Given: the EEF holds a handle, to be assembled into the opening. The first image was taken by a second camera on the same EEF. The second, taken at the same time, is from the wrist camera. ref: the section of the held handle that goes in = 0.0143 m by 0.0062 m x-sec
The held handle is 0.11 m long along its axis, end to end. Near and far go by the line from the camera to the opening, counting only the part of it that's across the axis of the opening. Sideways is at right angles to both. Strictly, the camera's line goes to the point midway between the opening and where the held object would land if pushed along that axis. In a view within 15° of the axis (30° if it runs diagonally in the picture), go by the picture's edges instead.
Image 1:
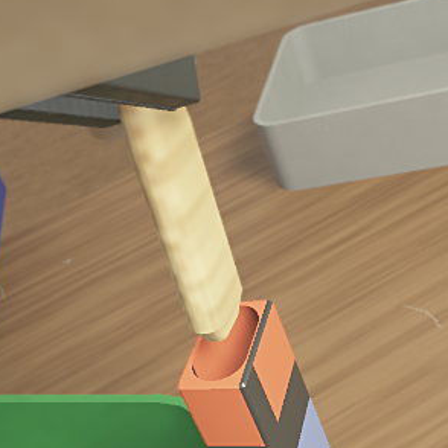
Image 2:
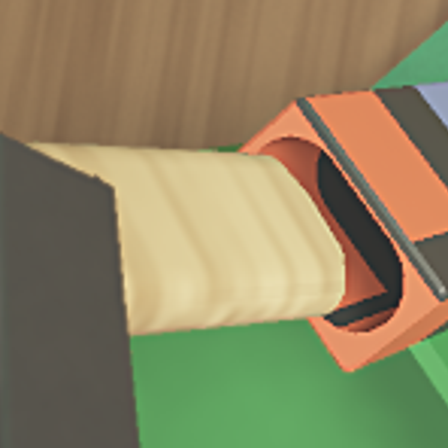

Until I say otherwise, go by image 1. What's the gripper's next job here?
Tilt the handle's rear end 5° left and 4° toward the camera, pivoting on its leading end. Then push it straight in.
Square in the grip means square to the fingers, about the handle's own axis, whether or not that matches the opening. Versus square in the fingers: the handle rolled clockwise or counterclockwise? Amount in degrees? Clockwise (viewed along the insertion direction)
1° counterclockwise
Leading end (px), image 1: (222, 325)
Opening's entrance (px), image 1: (226, 341)
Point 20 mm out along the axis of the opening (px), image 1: (185, 250)
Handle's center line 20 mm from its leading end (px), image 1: (189, 225)
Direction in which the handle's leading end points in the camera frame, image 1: [0.26, 0.88, 0.40]
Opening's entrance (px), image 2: (321, 232)
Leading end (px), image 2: (308, 233)
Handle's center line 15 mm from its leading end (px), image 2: (216, 235)
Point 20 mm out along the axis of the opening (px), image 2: (207, 262)
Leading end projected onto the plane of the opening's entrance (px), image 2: (326, 228)
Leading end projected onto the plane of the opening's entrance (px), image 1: (229, 341)
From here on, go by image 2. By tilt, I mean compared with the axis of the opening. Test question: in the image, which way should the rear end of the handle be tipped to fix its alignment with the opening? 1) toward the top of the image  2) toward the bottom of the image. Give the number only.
2
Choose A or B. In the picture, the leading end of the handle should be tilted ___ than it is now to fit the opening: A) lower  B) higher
B
